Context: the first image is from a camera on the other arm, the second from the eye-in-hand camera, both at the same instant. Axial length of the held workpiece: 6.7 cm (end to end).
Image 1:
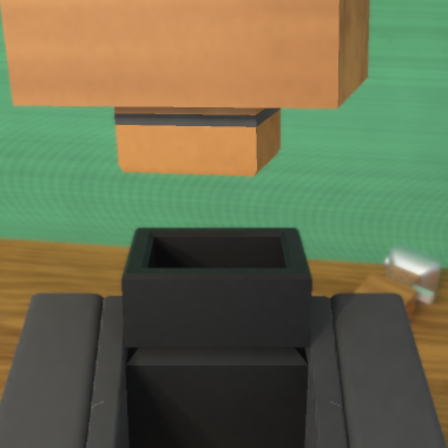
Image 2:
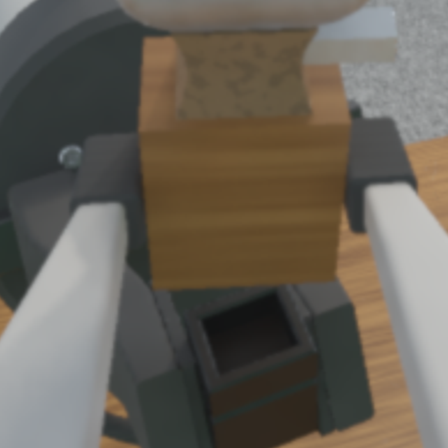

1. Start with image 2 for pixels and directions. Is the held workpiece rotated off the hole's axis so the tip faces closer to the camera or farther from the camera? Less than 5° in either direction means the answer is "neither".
neither
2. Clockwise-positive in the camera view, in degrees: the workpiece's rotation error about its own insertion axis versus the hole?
17°
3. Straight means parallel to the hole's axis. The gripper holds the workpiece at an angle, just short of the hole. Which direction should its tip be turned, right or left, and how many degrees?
Right, 3 degrees
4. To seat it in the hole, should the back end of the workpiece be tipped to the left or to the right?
left
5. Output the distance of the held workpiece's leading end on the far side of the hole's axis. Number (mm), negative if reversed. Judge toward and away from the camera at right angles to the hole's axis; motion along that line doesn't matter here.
5
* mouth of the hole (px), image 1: (216, 248)
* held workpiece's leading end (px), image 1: (202, 162)
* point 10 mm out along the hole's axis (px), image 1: (216, 137)
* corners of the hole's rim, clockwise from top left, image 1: (153, 232), (280, 232), (287, 266), (146, 266)
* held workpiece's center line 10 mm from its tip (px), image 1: (196, 32)
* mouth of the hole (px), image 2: (248, 330)
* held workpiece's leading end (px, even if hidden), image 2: (242, 260)
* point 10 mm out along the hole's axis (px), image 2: (245, 288)
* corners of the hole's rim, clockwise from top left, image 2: (199, 317), (276, 289), (298, 342), (218, 373)
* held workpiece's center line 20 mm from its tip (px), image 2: (242, 168)
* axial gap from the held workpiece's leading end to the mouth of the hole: 9 mm
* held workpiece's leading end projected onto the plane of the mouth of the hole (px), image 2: (244, 298)
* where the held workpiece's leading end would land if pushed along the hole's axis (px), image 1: (203, 268)
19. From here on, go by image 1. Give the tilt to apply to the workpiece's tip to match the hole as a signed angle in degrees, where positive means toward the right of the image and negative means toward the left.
-2°
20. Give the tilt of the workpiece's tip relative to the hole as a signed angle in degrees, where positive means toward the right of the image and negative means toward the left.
+2°
